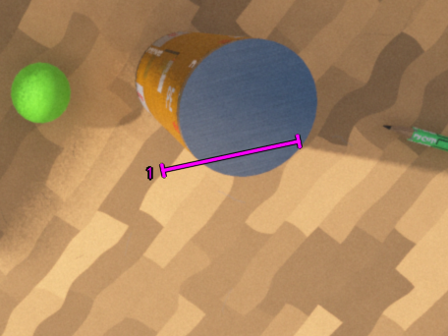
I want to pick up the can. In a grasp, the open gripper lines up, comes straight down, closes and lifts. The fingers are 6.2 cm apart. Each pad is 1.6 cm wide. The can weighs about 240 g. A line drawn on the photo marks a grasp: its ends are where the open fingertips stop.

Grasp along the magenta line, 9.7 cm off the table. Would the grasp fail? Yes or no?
Yes
